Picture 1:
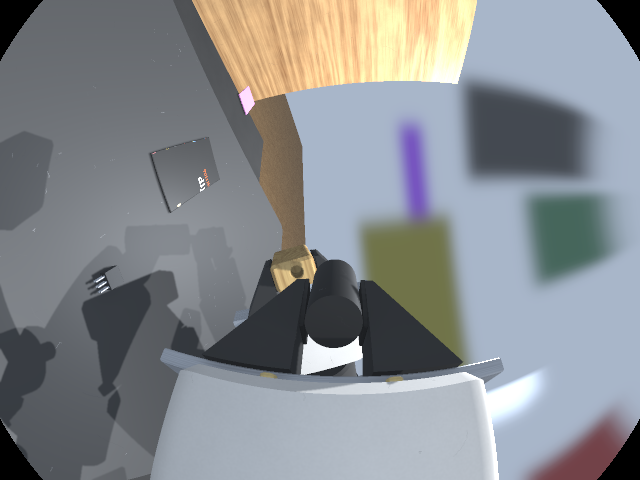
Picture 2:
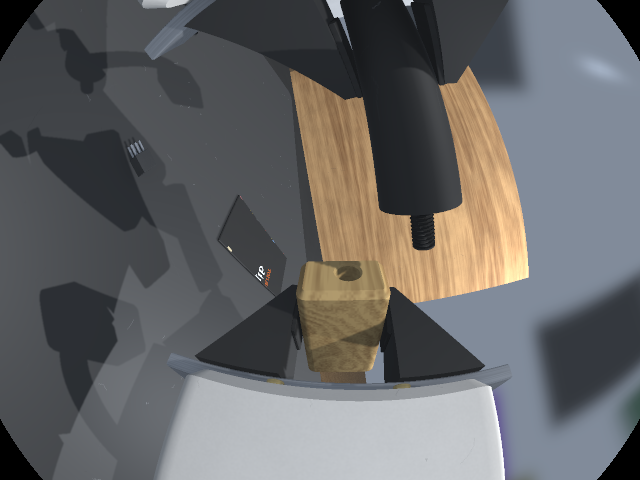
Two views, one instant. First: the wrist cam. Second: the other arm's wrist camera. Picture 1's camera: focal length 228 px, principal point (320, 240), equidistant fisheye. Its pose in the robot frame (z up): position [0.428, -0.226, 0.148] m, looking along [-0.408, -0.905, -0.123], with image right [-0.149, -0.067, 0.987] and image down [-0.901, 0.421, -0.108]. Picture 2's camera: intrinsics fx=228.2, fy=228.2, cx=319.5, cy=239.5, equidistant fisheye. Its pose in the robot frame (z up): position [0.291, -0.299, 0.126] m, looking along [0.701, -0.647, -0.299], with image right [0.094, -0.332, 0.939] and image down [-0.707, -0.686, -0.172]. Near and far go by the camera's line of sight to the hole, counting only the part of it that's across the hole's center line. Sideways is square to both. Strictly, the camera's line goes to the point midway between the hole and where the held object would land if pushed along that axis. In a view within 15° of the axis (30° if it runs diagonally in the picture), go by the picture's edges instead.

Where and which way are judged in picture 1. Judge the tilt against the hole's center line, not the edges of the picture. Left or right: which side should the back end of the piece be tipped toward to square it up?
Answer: Right

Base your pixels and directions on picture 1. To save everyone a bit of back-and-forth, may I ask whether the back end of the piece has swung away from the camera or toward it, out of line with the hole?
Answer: Toward

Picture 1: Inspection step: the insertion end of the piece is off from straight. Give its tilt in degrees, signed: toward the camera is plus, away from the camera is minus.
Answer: -10.7°

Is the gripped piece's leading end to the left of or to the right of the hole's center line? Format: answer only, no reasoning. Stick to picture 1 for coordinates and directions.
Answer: right

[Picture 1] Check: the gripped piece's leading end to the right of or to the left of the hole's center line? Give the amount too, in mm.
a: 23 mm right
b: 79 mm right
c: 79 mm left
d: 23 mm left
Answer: a
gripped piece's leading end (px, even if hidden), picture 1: (335, 275)
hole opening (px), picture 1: (296, 272)
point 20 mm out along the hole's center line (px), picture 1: (298, 280)
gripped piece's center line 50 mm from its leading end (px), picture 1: (334, 295)
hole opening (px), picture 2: (348, 271)
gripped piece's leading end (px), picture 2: (423, 245)
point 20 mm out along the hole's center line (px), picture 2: (349, 222)
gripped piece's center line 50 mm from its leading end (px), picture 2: (399, 87)
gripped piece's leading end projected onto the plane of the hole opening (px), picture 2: (415, 279)
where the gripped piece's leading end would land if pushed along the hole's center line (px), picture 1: (330, 270)

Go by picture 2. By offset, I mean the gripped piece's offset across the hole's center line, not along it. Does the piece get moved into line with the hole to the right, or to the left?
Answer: left
